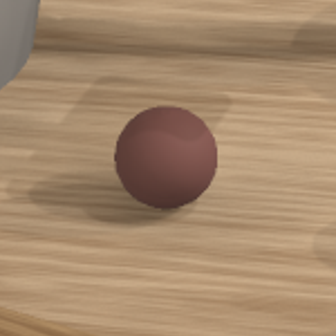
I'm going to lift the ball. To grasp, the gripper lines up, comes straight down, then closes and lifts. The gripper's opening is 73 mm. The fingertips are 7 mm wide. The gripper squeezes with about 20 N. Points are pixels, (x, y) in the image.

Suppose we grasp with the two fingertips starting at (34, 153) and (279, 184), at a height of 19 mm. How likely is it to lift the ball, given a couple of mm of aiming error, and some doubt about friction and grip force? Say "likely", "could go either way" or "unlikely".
unlikely
